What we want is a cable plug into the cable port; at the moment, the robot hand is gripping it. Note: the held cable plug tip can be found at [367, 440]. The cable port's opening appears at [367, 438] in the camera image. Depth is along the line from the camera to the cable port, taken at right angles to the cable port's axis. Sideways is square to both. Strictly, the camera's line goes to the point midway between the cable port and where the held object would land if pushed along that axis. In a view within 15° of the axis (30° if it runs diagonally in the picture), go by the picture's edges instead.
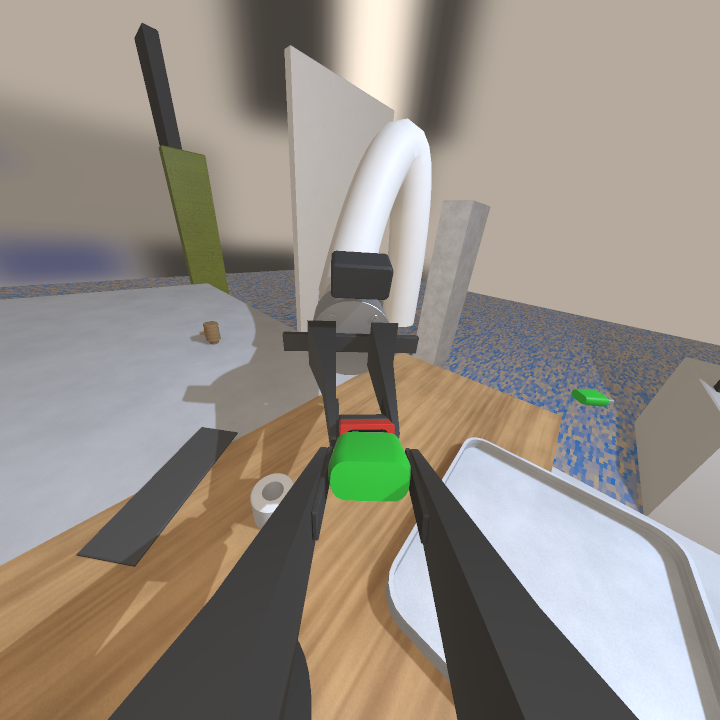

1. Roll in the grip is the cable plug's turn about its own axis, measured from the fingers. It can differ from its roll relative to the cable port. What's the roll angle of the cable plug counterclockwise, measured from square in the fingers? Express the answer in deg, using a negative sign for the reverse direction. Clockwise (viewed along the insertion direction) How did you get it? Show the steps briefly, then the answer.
Across its leading end, its midline runs from [345, 439] to [390, 440]
Square in the fingers, that would run from [345, 439] to [390, 440]
So it's rolled about 0°
Answer: 0

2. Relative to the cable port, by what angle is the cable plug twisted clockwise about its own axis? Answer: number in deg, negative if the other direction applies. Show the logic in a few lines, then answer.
Across its leading end, its midline runs from [345, 439] to [390, 440]
Matched to the cable port, that would run from [345, 439] to [390, 440]
So it's rolled about 0°
Answer: 0

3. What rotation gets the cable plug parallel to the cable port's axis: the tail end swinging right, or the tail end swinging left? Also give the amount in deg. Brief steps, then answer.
Leading end at [367, 440]
30 mm back along its center line: [369, 470]
If it were straight, that would be at [381, 469]
The difference has a component of 11.4 px left
At about 3.22 px/mm, that's 11.4 / 3.22 = 3.5 mm
Its tail end leans asin(3.5 / 30) = 7° that way, so its leading end points right
Answer: right, 7 degrees

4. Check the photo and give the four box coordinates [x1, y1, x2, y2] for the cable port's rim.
[344, 429, 389, 448]

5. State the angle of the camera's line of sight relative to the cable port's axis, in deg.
18 degrees

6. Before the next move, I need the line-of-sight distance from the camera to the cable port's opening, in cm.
11.5 cm

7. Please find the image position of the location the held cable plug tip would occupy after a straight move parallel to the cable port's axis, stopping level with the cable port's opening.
[367, 438]

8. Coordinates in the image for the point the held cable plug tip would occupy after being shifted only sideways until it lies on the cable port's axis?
[368, 440]

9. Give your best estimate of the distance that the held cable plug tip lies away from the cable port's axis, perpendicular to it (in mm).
0.1 mm
